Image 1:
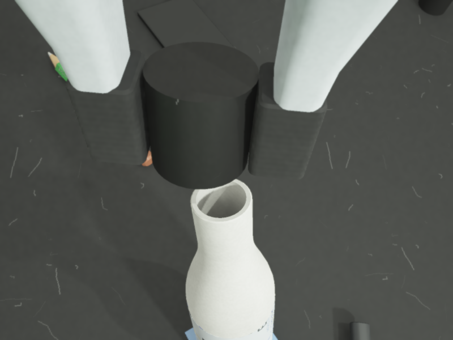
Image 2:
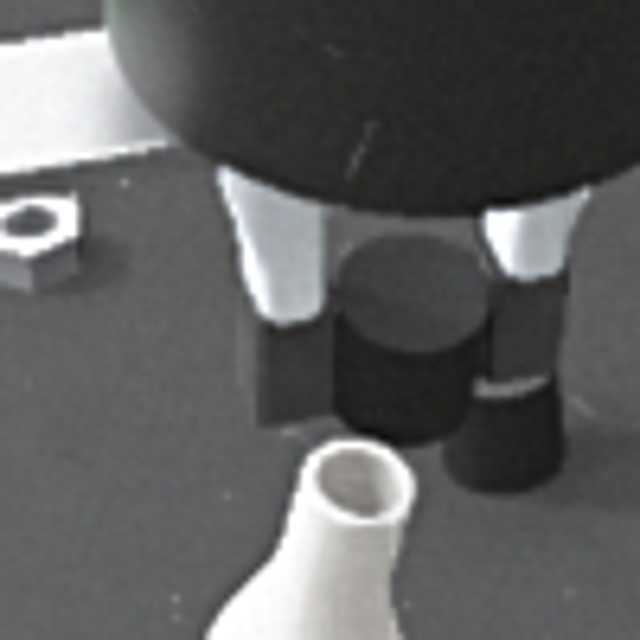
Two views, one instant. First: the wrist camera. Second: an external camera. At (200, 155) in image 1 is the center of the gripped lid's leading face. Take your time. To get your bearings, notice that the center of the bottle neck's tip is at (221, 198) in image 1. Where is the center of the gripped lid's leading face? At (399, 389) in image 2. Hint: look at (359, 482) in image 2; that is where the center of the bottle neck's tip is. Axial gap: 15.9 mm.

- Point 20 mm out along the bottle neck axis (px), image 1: (214, 133)
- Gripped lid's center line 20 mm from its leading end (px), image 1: (201, 70)
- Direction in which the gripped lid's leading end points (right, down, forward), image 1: [-0.06, 0.71, 0.70]
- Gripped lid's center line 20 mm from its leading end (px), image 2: (412, 292)
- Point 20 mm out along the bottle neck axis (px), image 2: (387, 384)
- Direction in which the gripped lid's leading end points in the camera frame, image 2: [-0.08, 0.65, 0.75]
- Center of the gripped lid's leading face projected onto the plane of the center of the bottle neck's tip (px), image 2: (377, 467)
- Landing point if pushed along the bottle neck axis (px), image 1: (207, 204)

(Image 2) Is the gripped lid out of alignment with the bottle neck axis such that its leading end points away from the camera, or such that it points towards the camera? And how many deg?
Away, 3.8 degrees

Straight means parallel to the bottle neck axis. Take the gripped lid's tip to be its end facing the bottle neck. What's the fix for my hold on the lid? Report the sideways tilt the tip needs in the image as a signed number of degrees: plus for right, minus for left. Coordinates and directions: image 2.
-5.5°

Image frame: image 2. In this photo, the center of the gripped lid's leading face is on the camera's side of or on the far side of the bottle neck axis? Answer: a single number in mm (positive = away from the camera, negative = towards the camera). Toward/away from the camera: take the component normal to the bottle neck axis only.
+3

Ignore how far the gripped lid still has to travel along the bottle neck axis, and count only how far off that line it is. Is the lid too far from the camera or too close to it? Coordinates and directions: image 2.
Too far from the camera, by 3 mm.

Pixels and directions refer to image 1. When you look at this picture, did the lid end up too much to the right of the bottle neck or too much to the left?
left
